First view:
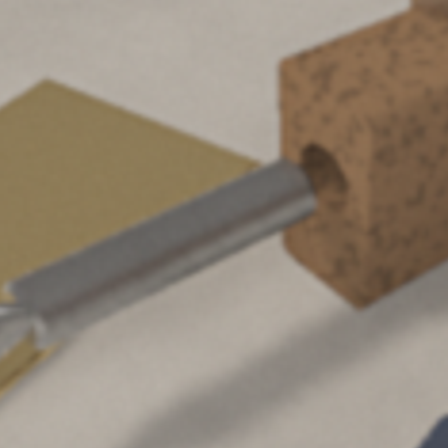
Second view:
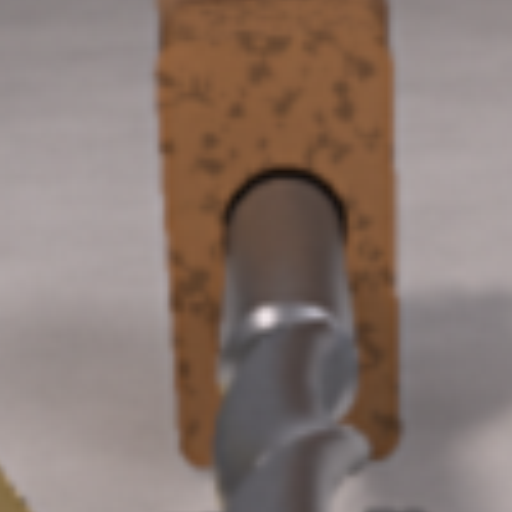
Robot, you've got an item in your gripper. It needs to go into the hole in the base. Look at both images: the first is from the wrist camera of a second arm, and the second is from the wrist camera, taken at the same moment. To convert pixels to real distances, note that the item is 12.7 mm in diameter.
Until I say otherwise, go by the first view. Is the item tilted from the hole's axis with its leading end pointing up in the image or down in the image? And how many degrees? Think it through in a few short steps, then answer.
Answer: Leading end at [298, 185]
50 mm back along its center line: [62, 298]
If it were straight, that would be at [62, 298]
The difference has a component of 0.0 px up in the image
At about 6.01 px/mm, that's 0.0 / 6.01 = 0.0 mm
Its tail end leans asin(0.0 / 50) = 0° that way
Answer: 0°
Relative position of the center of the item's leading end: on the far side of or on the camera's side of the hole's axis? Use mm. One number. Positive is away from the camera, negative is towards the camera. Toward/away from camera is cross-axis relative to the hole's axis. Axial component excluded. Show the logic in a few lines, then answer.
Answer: The first view: leading end at [298, 185], hole at [324, 178]
The second view: leading end at [284, 233], hole at [285, 230]
Let g be the gap along the axis, d the offset away from the first view's camera, and s the offset downward in the first view
s ≈ -0.8 mm
In the first view it looks 5.0 mm out along the axis: 0.86 g + 0.51 d = 5.0
In the second view it looks -0.1 mm across the axis (right is positive): -0.69 d + 0.72 s = -0.1
Solving: g = 6.2 mm, d = -0.7 mm
Answer: -0.7
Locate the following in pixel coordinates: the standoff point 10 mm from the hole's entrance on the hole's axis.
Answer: [283, 197]
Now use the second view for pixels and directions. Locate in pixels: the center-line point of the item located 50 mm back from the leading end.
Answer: [288, 354]
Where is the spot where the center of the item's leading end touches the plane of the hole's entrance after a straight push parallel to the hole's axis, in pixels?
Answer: [284, 221]
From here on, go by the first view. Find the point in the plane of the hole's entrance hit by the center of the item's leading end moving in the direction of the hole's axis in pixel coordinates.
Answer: [324, 173]
